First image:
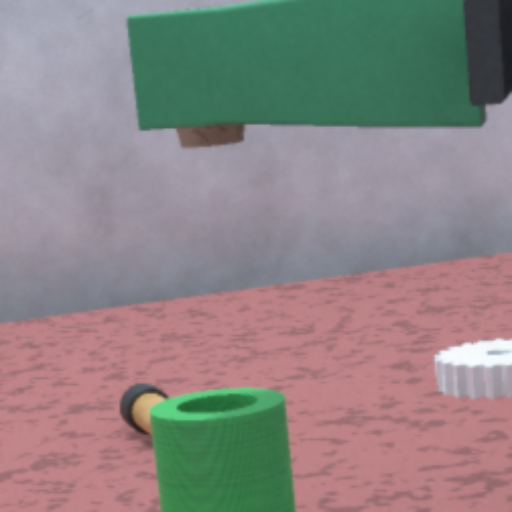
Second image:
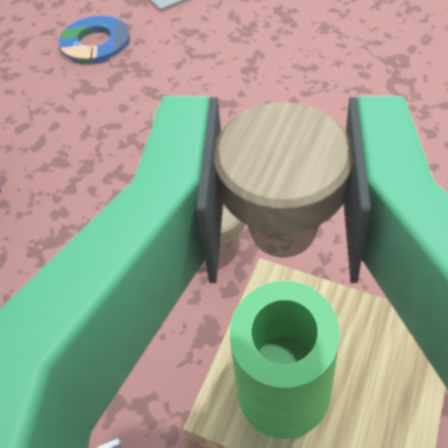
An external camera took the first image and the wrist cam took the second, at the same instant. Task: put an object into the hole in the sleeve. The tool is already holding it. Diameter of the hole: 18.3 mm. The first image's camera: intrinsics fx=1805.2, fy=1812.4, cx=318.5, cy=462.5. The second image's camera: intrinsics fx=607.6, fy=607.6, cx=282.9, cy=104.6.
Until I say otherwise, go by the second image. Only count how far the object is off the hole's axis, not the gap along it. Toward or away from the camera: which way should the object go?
Away from the camera
